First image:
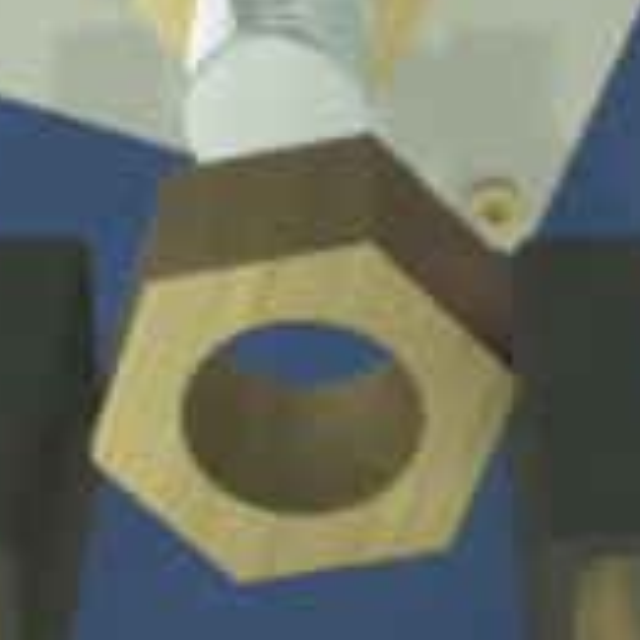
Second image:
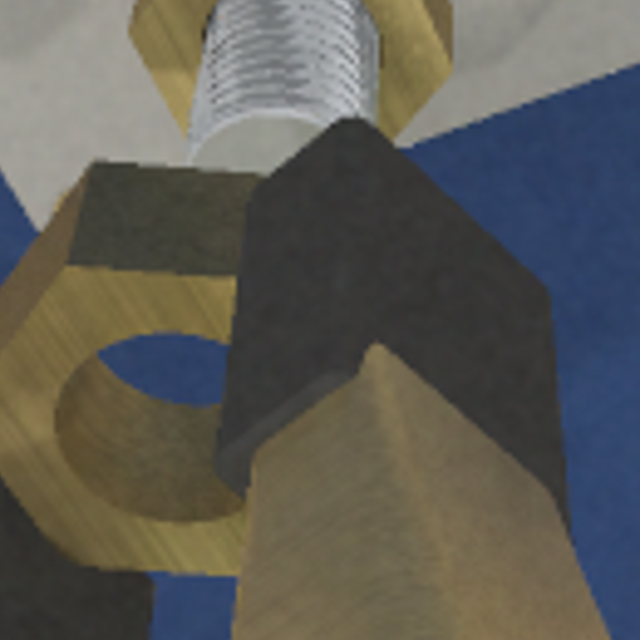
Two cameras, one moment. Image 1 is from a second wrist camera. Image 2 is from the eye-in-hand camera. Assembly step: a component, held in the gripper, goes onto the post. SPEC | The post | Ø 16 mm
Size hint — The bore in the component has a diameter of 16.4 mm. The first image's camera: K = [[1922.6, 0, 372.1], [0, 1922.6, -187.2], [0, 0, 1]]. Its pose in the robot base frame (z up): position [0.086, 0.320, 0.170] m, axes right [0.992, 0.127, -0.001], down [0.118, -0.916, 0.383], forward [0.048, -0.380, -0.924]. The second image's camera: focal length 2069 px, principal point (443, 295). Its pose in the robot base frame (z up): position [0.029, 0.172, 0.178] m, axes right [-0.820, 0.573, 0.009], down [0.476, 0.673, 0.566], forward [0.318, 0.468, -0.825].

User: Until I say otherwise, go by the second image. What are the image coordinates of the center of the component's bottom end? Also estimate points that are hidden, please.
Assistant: (193, 316)

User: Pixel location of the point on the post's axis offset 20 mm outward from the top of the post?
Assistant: (260, 337)

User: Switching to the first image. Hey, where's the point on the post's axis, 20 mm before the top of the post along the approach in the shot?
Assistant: (260, 268)

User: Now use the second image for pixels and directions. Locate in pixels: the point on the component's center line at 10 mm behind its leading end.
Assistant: (180, 399)

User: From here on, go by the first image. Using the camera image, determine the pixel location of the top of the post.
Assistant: (274, 120)

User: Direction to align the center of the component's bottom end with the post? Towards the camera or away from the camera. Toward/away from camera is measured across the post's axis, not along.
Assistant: towards

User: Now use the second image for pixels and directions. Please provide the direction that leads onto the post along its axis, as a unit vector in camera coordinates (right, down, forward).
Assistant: [-0.01, -0.57, 0.82]

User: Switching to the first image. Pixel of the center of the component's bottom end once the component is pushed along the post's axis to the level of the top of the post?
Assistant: (315, 159)

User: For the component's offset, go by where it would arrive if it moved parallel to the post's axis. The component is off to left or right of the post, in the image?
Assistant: Right

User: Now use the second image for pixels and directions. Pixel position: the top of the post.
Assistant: (276, 193)

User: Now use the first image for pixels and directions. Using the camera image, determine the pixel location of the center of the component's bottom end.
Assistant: (308, 294)

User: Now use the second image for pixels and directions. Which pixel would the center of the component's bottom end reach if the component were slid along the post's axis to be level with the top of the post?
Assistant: (214, 187)

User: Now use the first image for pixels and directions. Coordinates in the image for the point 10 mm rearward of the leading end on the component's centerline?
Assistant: (304, 384)

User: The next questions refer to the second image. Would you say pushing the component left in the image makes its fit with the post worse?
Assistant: Yes
